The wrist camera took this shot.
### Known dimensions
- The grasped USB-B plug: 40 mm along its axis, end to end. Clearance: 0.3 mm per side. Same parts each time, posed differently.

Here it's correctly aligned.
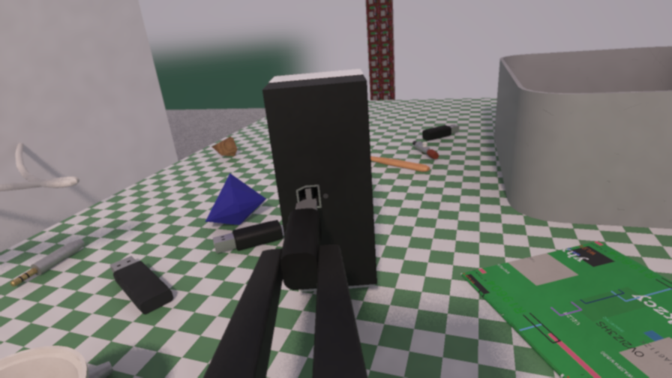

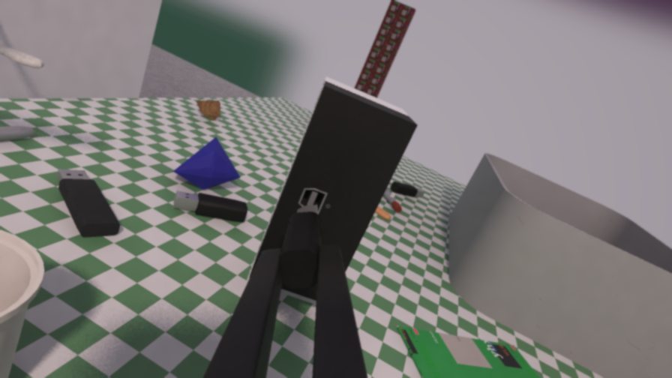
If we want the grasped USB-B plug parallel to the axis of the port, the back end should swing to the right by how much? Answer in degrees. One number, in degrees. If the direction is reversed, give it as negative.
0.7
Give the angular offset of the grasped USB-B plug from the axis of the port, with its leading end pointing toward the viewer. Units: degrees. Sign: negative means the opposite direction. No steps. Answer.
-2.4
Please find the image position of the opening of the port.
(312, 199)

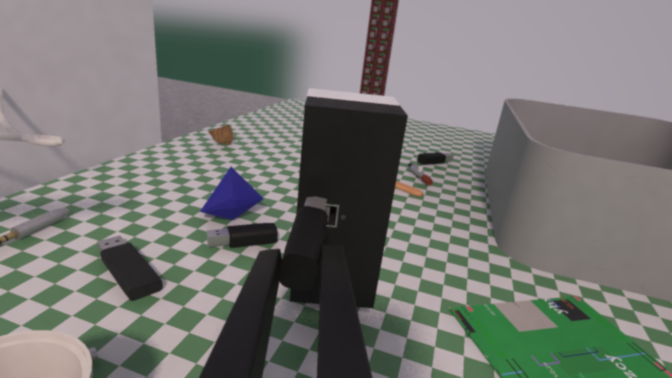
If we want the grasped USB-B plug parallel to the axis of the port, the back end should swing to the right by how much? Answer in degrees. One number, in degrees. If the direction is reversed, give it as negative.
4.8
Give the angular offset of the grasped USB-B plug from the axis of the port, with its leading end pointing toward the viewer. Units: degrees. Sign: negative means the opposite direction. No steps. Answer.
2.4
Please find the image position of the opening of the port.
(326, 215)

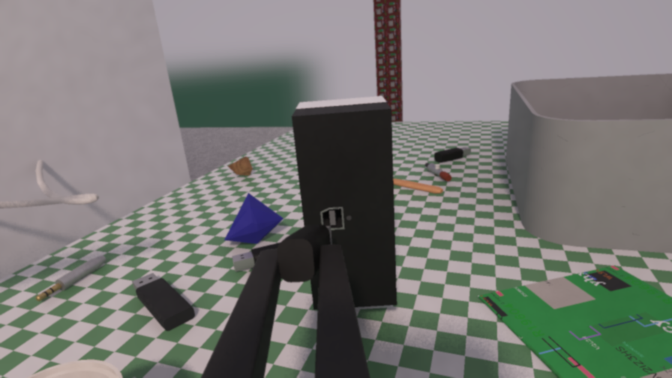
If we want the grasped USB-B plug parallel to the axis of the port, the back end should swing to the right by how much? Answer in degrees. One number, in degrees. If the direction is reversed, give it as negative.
9.2
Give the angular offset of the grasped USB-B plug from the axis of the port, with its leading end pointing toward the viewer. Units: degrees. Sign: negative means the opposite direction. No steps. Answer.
-17.0
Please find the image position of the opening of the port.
(332, 218)

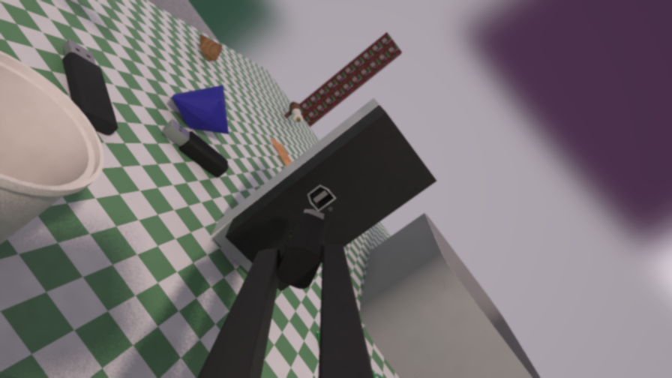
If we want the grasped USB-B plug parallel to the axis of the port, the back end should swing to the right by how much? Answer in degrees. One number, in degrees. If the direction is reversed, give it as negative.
4.3
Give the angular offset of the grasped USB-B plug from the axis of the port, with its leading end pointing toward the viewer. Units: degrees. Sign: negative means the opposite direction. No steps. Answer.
-6.0
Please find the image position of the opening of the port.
(320, 197)

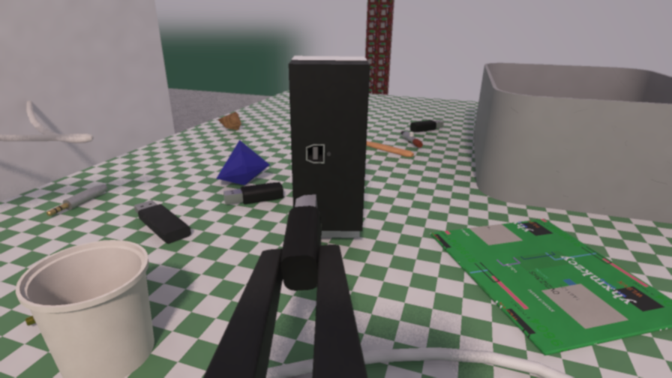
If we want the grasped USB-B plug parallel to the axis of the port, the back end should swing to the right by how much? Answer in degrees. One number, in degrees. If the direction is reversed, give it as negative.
-0.4
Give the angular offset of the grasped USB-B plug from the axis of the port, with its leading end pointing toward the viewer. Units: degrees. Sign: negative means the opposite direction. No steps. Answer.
2.6
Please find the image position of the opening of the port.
(315, 153)
